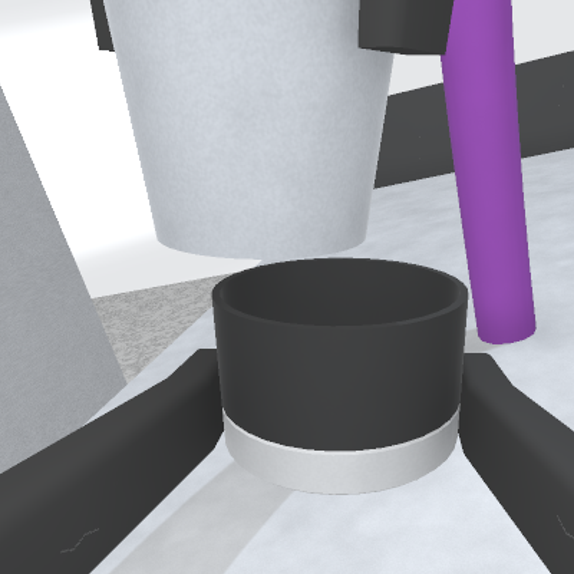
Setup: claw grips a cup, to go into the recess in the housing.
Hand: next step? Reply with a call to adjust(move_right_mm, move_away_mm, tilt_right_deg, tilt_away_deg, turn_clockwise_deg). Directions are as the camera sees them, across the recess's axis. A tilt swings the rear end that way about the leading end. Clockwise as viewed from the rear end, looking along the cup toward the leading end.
adjust(18.3, -8.1, -2, 1, 0)
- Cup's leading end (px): (263, 233)
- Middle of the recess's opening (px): (340, 286)
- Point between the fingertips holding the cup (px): (255, 52)
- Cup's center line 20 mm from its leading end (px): (261, 147)
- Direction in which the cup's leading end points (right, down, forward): [-0.03, 0.91, 0.40]
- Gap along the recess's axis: 12 mm
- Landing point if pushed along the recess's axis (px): (266, 279)
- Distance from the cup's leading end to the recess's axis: 20 mm
